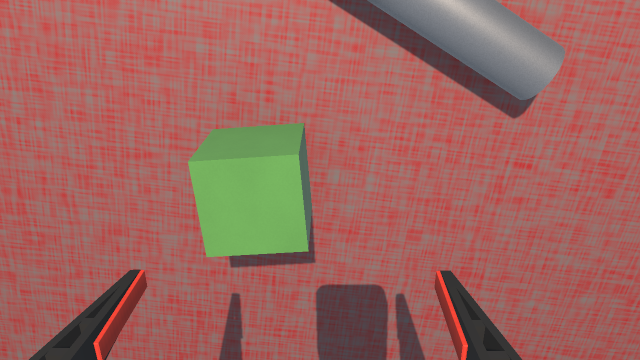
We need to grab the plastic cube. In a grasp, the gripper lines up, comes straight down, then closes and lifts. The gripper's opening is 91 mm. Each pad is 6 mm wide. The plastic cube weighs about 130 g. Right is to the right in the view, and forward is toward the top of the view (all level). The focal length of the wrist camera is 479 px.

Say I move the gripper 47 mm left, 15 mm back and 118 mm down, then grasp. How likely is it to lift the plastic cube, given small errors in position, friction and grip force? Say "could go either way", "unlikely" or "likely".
could go either way

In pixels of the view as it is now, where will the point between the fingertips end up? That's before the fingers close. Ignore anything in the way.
[222, 177]
